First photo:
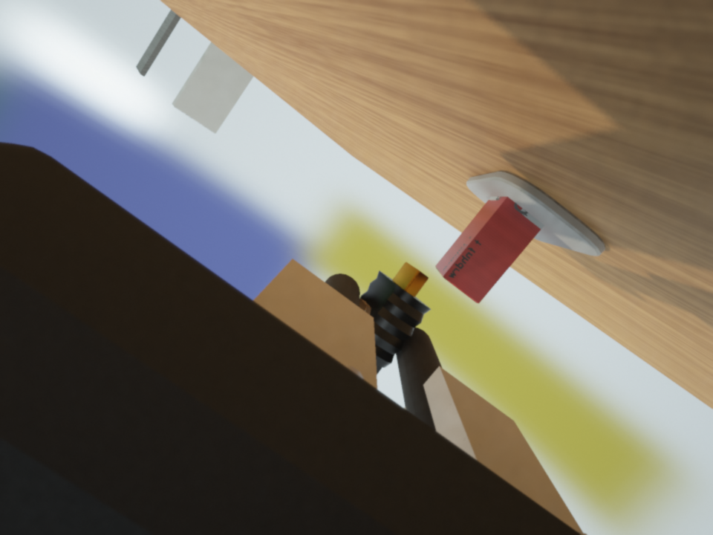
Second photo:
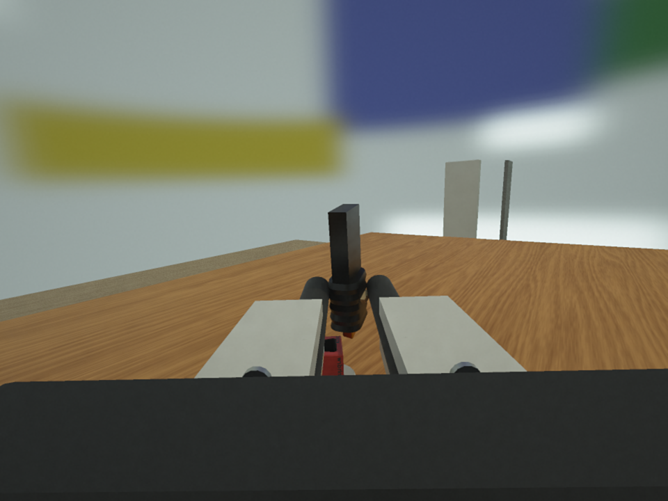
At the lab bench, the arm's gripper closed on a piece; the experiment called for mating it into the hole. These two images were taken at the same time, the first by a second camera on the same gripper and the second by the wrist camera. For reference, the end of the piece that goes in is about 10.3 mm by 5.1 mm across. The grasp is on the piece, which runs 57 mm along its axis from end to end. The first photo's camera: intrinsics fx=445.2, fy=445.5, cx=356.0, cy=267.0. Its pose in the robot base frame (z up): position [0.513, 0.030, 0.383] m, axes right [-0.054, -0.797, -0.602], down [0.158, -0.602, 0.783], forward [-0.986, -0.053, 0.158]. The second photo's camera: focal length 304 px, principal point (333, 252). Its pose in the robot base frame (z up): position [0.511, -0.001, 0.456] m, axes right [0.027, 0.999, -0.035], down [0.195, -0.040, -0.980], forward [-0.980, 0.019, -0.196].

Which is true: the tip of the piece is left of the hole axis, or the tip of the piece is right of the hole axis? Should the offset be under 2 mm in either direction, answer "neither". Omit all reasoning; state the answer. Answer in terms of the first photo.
Left
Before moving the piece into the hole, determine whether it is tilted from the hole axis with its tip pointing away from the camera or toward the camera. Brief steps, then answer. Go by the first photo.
Tip at (417, 270)
20 mm back along its center line: (378, 324)
If it were straight, that would be at (376, 321)
The difference has a component of 1.5 px toward the camera
At about 0.76 px/mm, that's 1.5 / 0.76 = 2.0 mm
Its rear end leans asin(2.0 / 20) = 6° that way, so its tip points away from the camera
Answer: Away
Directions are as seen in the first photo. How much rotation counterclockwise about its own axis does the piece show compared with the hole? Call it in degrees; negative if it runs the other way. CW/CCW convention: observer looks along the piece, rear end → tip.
-20
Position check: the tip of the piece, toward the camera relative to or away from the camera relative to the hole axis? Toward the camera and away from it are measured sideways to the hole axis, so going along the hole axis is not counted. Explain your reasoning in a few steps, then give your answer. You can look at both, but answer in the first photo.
The first photo: tip at (417, 270), hole at (454, 284)
The second photo: tip at (350, 332), hole at (328, 345)
Let g be the gap along the axis, d the offset away from the first photo's camera, and s the offset to the right in the first photo
s ≈ -10.8 mm
In the first photo it looks 3.3 mm out along the axis: 1.0 g - 0.05 d = 3.3
In the second photo it looks 5.1 mm out along the axis: 0.88 g + 0.46 d - 0.09 s = 5.1
Solving: g = 3.4 mm, d = 2.4 mm
Answer: Away
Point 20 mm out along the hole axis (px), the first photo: (411, 337)
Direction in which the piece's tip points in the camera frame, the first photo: [0.58, -0.81, -0.05]
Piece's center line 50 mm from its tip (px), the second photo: (345, 224)
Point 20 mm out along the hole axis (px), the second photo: (326, 302)
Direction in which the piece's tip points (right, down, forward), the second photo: [0.06, 0.95, 0.30]
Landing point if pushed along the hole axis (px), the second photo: (350, 339)
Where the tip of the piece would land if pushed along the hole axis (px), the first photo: (425, 260)
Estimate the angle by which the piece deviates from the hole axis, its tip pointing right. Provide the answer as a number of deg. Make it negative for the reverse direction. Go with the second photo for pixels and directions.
1
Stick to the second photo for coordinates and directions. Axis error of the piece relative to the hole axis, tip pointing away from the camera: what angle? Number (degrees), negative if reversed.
6
